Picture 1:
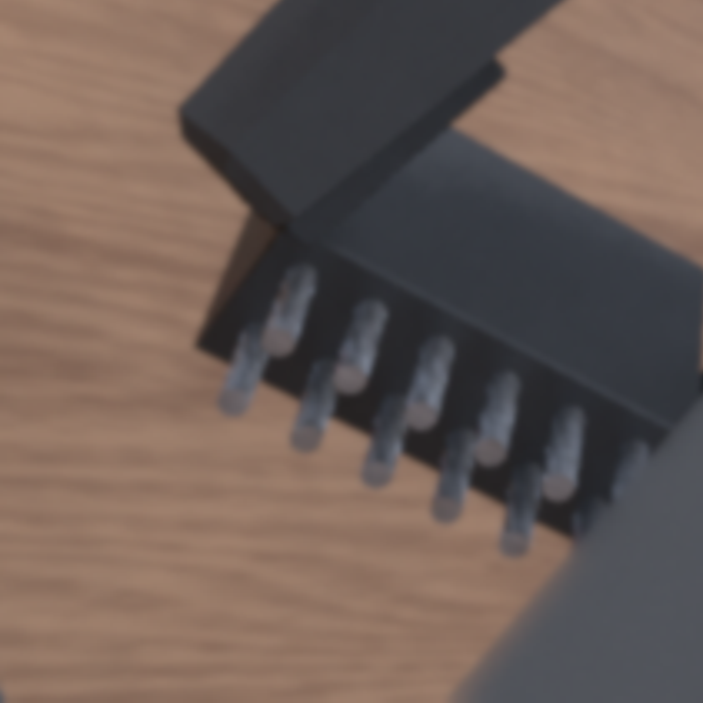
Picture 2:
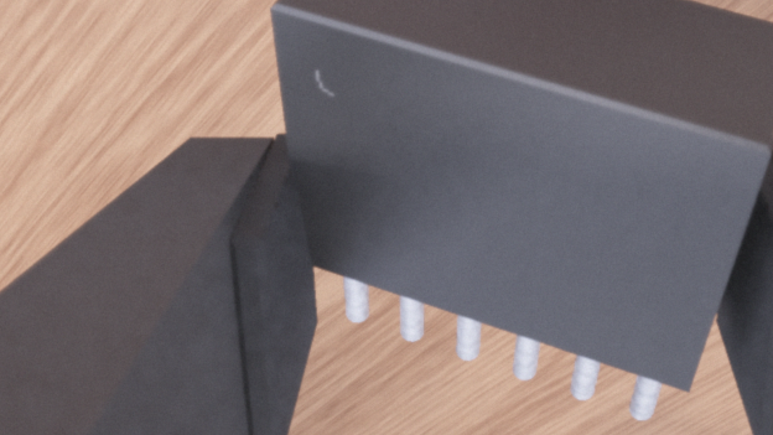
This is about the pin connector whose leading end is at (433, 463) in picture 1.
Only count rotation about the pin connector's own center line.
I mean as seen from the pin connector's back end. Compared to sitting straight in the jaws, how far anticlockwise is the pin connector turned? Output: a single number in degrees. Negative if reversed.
-19.7
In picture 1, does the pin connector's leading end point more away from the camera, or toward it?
Toward
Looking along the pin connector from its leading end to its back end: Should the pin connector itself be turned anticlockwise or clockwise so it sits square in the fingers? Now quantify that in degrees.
19.7° clockwise
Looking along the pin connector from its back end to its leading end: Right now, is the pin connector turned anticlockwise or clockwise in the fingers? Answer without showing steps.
Clockwise
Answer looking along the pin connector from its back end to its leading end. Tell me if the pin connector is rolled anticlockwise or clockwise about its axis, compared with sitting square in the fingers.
Clockwise
